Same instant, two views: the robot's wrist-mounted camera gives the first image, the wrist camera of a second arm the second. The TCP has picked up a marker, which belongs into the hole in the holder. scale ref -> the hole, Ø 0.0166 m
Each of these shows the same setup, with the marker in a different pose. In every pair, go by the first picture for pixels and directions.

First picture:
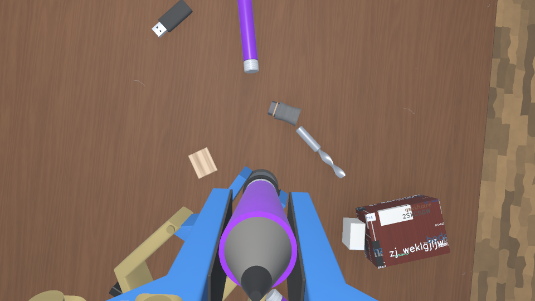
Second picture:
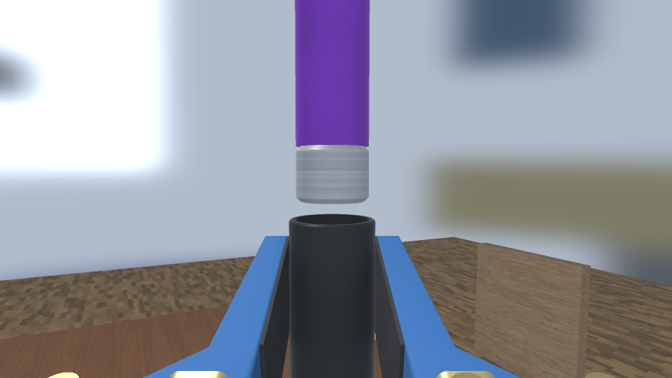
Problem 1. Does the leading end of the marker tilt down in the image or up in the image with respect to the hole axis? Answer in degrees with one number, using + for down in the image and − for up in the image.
0
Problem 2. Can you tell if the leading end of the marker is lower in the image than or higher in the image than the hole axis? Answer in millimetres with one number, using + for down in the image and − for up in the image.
+0.1
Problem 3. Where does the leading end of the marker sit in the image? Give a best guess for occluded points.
(260, 194)
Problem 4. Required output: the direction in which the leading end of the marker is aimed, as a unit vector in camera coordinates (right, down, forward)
[-0.01, 0.02, 1.00]

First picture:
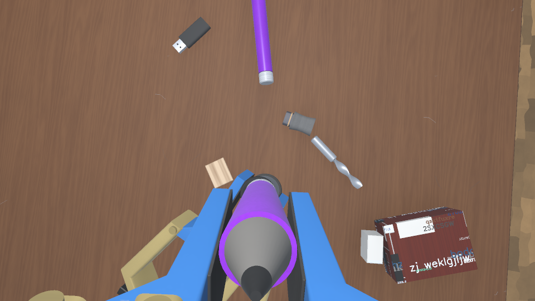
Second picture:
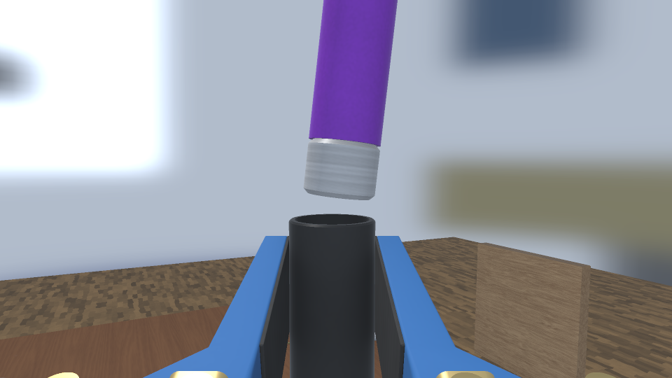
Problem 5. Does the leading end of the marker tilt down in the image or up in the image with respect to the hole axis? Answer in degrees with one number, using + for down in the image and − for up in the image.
-3
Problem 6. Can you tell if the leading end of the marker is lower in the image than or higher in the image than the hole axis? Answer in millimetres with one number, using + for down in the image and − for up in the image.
-0.3
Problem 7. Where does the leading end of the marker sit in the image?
(260, 194)
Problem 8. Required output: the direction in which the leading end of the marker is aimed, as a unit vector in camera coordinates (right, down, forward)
[-0.01, 0.02, 1.00]
